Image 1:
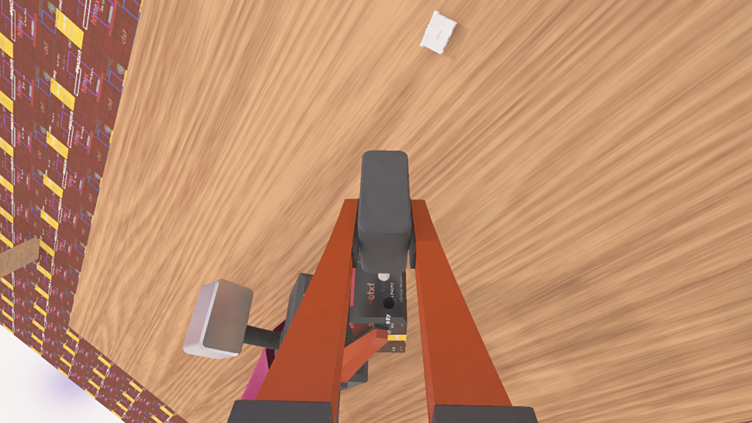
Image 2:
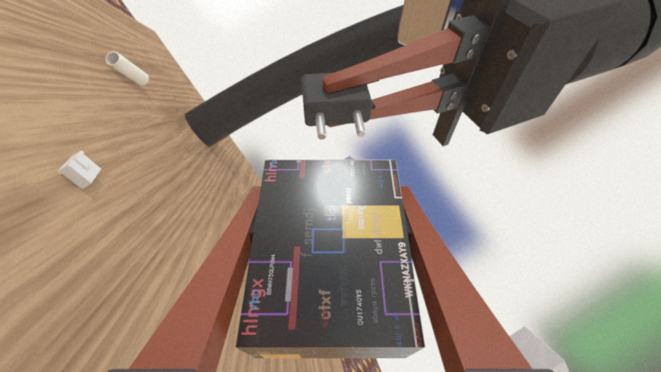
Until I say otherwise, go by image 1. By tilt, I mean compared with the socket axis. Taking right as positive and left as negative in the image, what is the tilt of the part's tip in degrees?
-3°
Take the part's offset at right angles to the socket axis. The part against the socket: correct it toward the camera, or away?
toward the camera
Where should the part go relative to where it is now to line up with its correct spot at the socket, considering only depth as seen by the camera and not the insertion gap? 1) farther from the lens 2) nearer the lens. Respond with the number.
2
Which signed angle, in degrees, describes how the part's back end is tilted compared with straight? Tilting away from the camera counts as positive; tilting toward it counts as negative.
+6°
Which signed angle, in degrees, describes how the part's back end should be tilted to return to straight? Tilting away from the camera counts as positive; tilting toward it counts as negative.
-6°
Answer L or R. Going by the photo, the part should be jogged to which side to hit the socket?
R
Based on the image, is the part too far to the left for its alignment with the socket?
Yes
